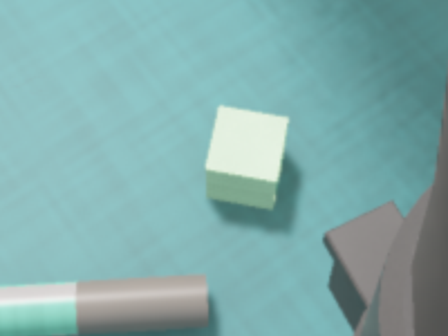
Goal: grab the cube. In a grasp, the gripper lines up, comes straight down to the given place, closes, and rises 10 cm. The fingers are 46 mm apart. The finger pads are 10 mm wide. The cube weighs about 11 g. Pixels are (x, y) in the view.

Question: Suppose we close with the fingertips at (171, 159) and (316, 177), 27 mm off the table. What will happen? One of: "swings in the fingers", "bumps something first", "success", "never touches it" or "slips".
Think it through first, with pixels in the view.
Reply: Way in: clear.
Between the pads: nothing. They close 4 mm short of it.
Answer: never touches it
